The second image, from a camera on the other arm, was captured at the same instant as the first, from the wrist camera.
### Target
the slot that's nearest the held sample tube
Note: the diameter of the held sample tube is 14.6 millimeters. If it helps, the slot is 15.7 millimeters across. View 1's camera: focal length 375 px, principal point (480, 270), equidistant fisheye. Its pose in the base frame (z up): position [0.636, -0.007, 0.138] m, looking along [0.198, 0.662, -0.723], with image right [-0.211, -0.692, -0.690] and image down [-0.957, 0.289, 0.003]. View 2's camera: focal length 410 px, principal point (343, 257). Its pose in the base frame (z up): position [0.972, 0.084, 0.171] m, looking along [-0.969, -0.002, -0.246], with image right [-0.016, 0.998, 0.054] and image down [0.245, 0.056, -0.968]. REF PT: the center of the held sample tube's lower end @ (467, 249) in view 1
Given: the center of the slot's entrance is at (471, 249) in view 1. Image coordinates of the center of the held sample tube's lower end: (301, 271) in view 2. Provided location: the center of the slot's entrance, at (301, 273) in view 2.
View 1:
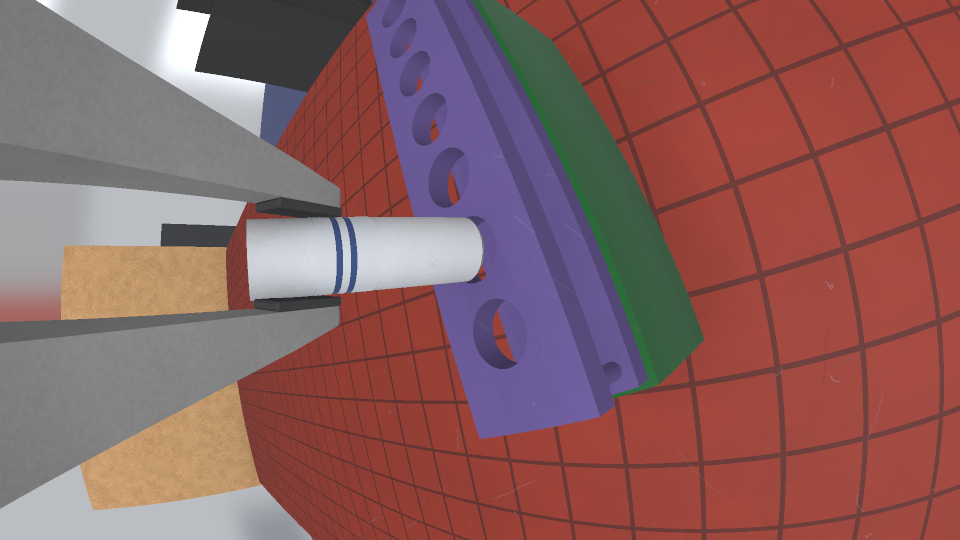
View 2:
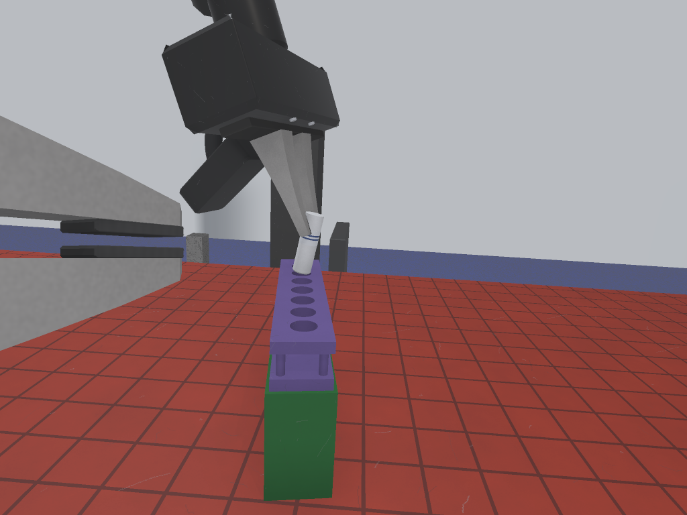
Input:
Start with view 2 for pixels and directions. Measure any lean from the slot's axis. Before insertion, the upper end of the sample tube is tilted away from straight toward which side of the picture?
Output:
Right
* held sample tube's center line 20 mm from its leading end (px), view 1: (385, 252)
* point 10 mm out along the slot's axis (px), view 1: (437, 248)
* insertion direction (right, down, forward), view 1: [0.69, 0.00, 0.72]
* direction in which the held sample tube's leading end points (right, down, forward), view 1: [0.81, -0.06, 0.58]
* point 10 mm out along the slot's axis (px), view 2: (301, 261)
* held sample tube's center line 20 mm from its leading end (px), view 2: (307, 247)
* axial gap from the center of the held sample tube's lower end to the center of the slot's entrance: 1 mm
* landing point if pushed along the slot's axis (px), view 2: (301, 273)
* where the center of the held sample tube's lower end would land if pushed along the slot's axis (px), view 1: (471, 249)
